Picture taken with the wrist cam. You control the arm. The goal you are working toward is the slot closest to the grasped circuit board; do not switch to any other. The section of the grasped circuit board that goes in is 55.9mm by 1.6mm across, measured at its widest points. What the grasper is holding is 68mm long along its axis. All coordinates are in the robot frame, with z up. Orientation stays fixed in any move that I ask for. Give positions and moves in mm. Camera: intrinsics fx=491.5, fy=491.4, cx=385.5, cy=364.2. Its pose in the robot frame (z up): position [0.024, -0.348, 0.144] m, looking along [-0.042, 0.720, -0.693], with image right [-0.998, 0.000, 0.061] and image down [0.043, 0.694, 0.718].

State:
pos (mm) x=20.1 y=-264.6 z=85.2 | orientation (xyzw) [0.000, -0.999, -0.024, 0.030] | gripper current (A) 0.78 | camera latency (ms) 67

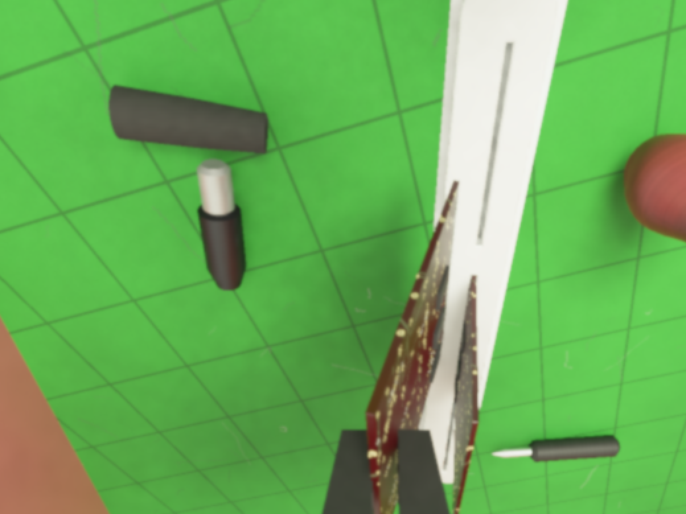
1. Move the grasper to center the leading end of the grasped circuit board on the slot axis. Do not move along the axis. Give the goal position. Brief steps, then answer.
Now at x=20.1 y=-264.6 z=85.2
Move by x=-9.7 y=-20.9 z=1.8
x: 20.1 - 9.7 = 10.4
y: -264.6 - 20.9 = -285.5
z: 85.2 + 1.8 = 87.0
Answer: x=10.4 y=-285.5 z=87.0

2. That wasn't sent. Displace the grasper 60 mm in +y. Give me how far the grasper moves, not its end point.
x=0.0 y=60.0 z=0.0
